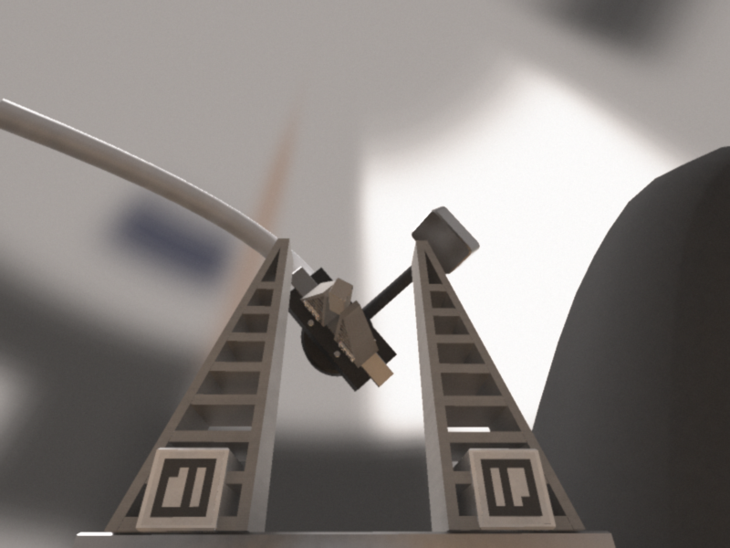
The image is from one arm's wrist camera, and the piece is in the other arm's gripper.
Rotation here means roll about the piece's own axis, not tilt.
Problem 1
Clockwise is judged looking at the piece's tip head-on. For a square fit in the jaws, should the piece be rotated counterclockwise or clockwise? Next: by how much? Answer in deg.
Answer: 21° clockwise

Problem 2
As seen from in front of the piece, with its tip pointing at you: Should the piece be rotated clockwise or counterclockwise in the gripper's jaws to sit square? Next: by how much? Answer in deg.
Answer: 21° clockwise

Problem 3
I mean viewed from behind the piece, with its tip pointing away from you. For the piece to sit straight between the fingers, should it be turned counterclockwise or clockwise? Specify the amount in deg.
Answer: 21° counterclockwise
